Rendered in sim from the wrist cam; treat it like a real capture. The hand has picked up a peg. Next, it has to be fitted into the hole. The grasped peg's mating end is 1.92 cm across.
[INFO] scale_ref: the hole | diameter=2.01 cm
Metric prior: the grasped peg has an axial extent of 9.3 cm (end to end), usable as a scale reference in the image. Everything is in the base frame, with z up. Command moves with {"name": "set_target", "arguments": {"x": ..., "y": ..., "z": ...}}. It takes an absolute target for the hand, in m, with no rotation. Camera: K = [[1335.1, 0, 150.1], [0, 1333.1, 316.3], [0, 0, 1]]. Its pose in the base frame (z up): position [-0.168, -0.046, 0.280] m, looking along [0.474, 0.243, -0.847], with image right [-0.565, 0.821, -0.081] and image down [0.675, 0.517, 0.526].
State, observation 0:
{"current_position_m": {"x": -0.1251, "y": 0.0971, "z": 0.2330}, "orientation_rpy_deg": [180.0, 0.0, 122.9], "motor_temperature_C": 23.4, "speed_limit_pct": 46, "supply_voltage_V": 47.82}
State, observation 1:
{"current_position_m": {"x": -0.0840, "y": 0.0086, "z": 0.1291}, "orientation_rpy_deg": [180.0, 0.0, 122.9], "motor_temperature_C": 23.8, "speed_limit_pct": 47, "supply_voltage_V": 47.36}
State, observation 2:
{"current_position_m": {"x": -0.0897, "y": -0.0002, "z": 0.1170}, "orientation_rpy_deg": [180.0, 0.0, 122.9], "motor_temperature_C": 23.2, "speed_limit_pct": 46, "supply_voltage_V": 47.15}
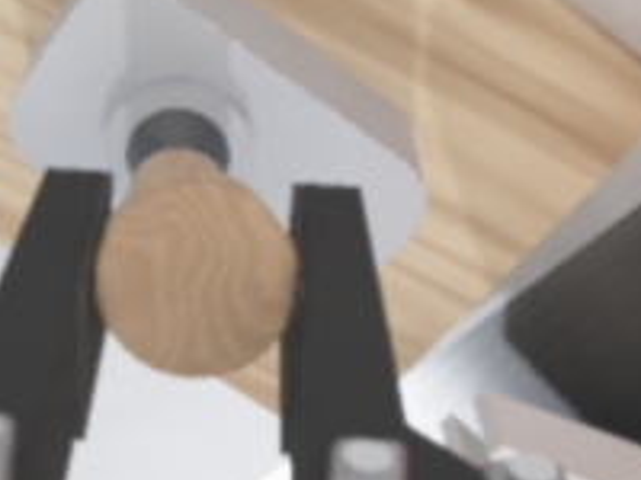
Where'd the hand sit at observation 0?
{"x": -0.1251, "y": 0.0971, "z": 0.2330}
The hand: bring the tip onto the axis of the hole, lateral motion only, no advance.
{"name": "set_target", "arguments": {"x": -0.0936, "y": -0.0036, "z": 0.1170}}
